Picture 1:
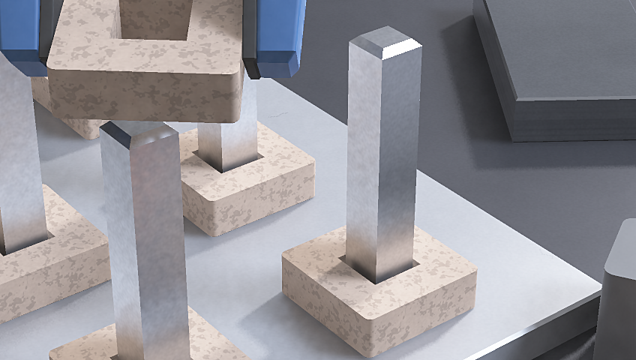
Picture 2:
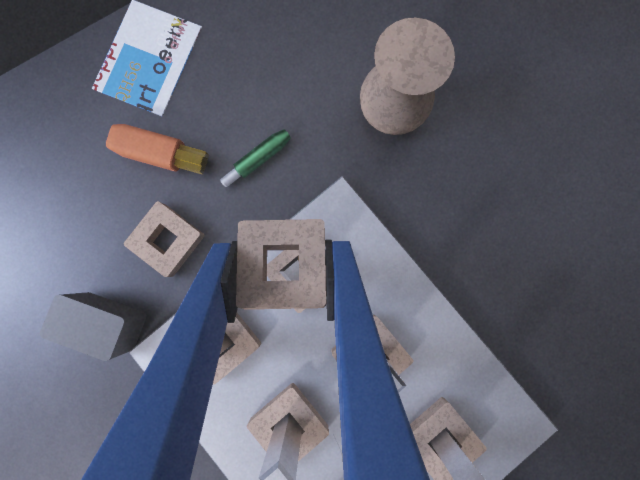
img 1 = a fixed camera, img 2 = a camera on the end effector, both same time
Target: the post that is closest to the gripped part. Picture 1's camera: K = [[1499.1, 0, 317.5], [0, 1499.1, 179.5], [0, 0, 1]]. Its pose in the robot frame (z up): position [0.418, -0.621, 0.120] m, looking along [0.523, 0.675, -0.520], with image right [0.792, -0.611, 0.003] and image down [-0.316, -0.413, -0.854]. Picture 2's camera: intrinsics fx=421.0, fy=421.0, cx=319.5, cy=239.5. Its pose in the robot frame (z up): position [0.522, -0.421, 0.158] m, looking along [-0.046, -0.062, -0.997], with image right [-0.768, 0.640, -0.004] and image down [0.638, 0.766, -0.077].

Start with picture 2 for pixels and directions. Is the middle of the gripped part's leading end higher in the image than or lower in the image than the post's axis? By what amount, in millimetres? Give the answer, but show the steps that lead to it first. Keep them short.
Leading end at (284, 267), post at (296, 272)
Gap along the axis ≈ 11.5 mm
Pushed straight on, it lands at (286, 267)
Its miss has a component of 5.4 px up in the image
Scale that way ≈ 2.61 px/mm
Offset = 5.4 / 2.61 = 2.1 mm
So: Higher, 2.1 mm

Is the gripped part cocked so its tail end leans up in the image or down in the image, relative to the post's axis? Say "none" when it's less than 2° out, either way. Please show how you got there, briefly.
Leading end at (284, 267)
10 mm back along its center line: (280, 262)
If it were straight, that would be at (281, 266)
The difference has a component of 4.2 px up in the image
At about 3.0 px/mm, that's 4.2 / 3.0 = 1.4 mm
Its tail end leans asin(1.4 / 10) = 8° that way, so its leading end points down in the image
So: Up
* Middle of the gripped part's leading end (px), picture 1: (154, 67)
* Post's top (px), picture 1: (138, 122)
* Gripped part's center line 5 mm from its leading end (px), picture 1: (153, 42)
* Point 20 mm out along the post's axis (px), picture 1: (130, 15)
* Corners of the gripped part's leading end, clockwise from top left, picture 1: (77, 15), (249, 20), (239, 124), (50, 119)
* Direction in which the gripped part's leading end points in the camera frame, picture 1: [-0.02, 0.77, 0.63]
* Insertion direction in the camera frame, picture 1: [0.00, 0.85, 0.52]
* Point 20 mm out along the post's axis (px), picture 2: (292, 272)
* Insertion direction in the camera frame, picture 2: [0.00, 0.08, 1.00]
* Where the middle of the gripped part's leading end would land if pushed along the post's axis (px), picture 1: (158, 128)

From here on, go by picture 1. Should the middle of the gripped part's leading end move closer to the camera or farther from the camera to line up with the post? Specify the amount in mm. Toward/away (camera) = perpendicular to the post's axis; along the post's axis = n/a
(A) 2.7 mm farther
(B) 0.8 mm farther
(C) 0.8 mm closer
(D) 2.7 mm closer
A
